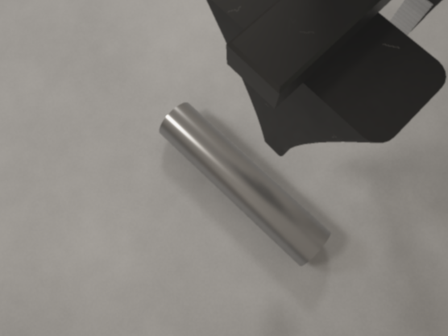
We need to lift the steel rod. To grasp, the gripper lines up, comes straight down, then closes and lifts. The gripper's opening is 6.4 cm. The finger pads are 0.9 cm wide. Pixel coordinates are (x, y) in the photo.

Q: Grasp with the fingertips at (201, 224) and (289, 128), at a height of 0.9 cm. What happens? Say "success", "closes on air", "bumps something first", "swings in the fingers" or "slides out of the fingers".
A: success
